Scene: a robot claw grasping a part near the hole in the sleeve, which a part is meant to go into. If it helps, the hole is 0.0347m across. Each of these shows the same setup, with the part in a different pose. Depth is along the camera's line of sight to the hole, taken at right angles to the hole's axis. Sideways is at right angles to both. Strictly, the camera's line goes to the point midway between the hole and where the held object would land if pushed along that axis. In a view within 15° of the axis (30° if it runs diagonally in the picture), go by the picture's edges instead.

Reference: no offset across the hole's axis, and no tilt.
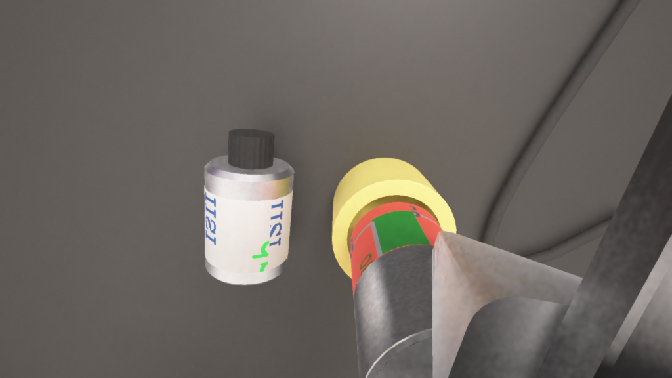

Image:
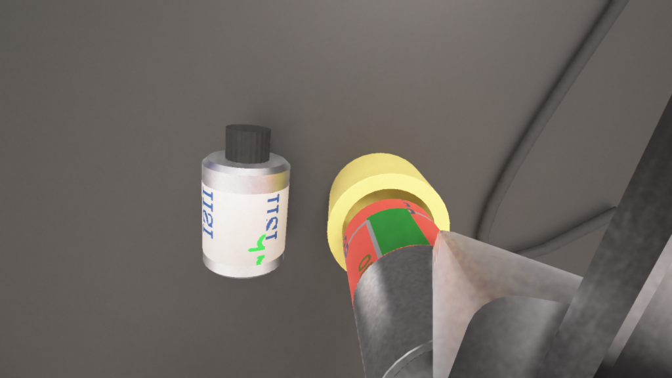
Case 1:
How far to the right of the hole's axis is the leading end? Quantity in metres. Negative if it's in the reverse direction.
-0.001
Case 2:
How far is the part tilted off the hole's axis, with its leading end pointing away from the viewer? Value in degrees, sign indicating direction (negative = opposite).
-3.4
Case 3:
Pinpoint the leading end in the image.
x=389, y=241
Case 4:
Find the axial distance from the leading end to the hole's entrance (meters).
0.007

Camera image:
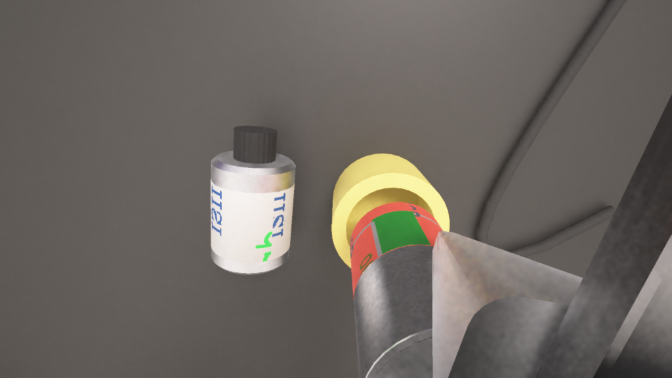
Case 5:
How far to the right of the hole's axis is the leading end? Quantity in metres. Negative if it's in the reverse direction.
0.000
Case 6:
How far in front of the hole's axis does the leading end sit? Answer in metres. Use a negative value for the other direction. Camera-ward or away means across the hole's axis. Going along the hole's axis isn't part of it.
0.000
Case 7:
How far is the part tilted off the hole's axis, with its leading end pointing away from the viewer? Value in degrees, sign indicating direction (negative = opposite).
-0.2
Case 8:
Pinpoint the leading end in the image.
x=396, y=245
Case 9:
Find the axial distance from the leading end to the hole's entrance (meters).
0.012

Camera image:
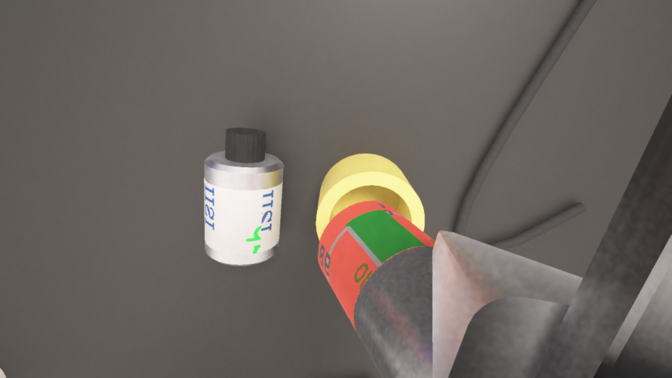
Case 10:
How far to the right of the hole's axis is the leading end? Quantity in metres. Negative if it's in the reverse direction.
-0.004
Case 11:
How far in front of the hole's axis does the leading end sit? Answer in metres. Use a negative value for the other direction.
0.005
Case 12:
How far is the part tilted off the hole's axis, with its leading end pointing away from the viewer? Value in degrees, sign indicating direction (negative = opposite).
-6.9
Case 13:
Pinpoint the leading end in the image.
x=362, y=244
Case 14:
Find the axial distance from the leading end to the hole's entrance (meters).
0.025

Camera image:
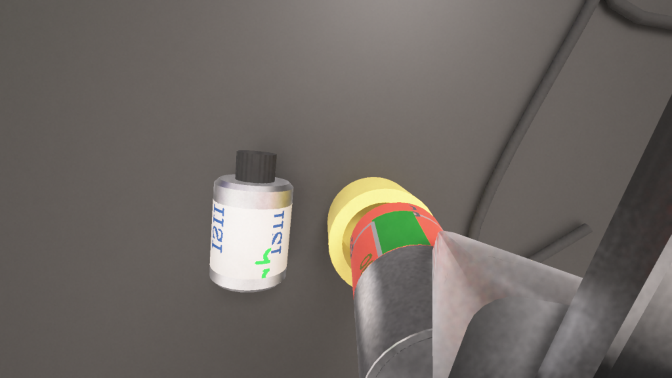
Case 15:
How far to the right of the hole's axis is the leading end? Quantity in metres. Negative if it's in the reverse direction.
0.004
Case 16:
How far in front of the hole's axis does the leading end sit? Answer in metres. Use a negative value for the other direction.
0.005
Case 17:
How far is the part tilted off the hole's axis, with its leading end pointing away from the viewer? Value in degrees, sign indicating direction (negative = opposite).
-6.1
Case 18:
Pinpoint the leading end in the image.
x=396, y=245
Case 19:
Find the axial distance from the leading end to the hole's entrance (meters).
0.019

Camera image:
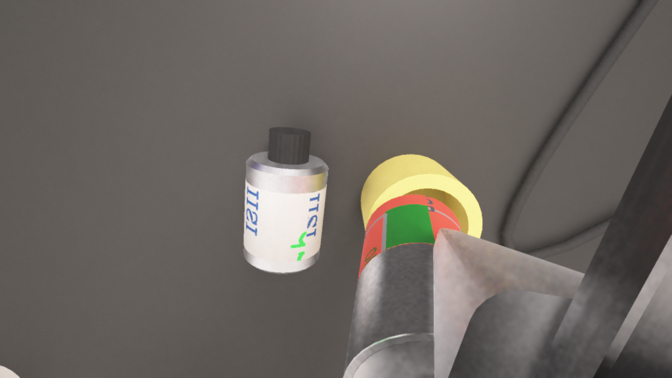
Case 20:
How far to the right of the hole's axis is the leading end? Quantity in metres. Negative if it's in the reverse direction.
-0.005
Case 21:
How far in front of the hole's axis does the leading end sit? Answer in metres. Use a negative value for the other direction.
0.007
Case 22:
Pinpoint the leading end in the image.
x=412, y=237
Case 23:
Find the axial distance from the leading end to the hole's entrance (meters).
0.014

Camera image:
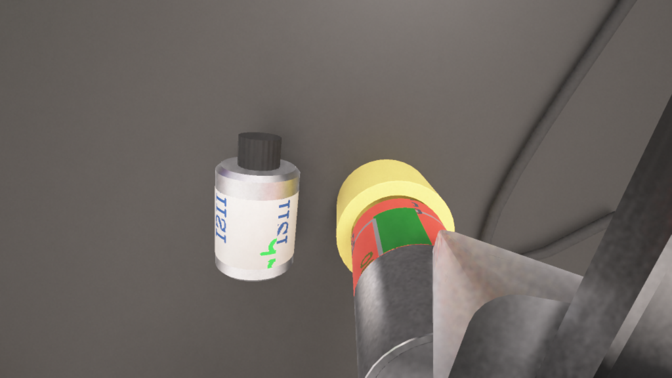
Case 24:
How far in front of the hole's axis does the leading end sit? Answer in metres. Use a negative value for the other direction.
0.004
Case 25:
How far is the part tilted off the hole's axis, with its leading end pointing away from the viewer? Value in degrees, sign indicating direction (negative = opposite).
-1.7
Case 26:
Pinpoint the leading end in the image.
x=397, y=241
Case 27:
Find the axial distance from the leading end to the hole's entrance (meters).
0.011

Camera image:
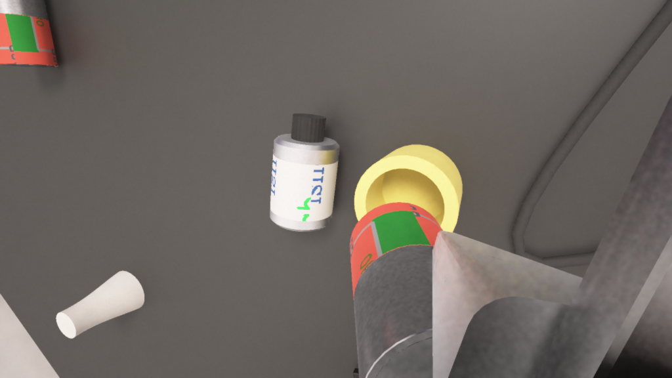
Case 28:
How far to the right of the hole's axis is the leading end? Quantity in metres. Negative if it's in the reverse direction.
0.005
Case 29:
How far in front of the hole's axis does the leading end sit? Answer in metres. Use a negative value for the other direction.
-0.002
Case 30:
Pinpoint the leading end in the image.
x=396, y=245
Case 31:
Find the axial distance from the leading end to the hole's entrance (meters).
0.031
